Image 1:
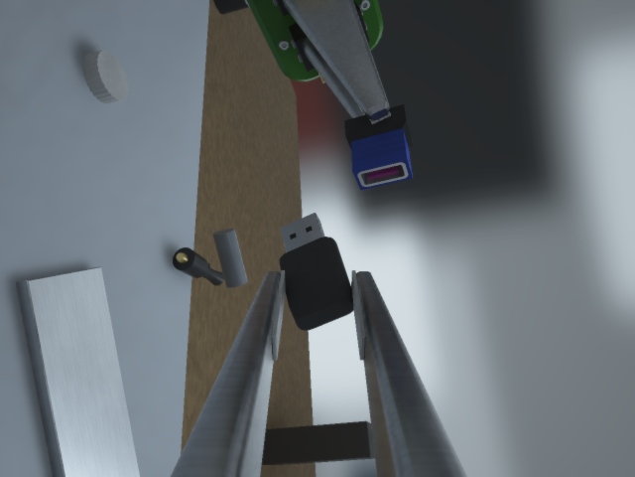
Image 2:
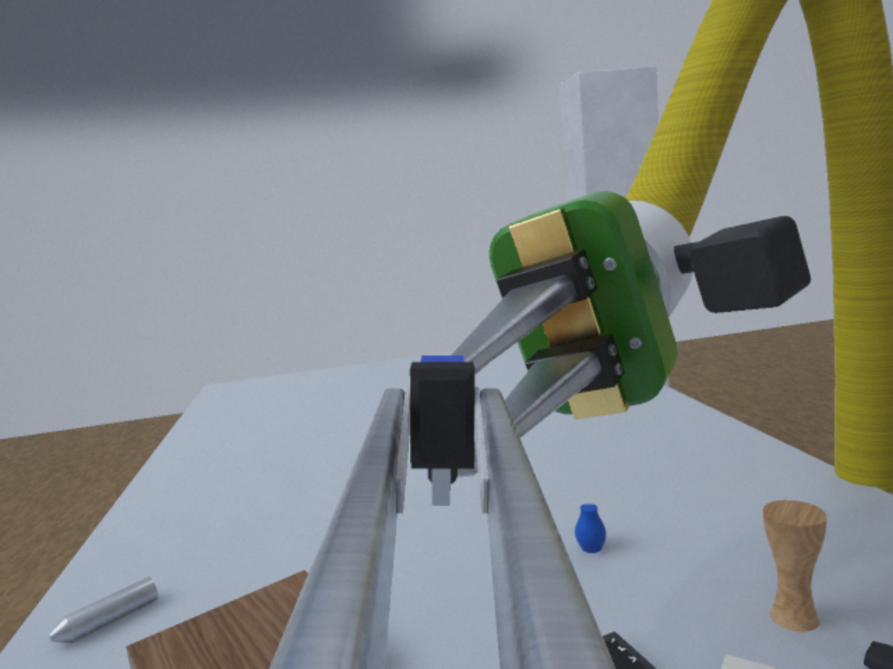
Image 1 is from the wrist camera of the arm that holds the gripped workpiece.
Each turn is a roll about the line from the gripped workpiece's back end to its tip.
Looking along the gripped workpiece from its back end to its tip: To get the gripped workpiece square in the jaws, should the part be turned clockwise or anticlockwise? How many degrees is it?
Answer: 22° clockwise

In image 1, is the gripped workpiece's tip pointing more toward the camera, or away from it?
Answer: Away

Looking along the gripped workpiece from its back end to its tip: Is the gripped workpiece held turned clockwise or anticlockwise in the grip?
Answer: Anticlockwise

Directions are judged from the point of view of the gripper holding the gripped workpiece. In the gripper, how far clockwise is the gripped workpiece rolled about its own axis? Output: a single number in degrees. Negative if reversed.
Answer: -22
